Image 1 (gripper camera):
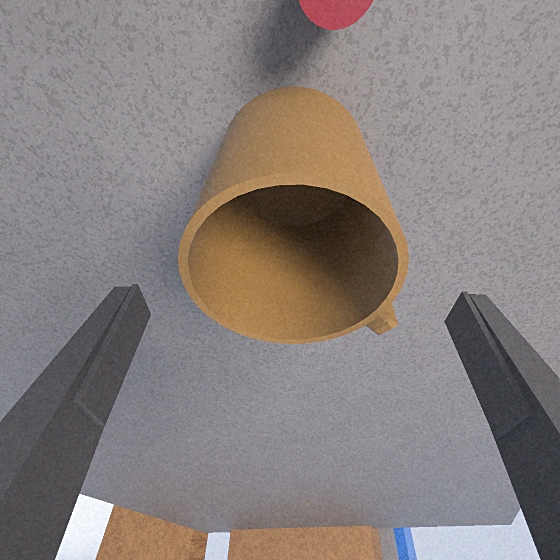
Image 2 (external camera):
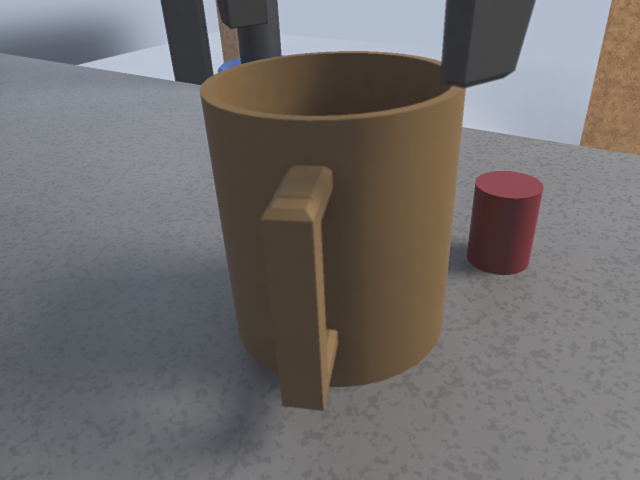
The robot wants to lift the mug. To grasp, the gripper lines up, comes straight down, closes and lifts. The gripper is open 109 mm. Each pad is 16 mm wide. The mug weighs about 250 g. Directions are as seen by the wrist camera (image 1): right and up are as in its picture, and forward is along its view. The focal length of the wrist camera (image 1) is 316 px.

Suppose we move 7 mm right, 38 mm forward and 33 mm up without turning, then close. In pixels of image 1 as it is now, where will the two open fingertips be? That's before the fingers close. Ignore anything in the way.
(193, 225) and (422, 229)

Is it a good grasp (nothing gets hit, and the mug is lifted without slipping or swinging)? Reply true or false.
true
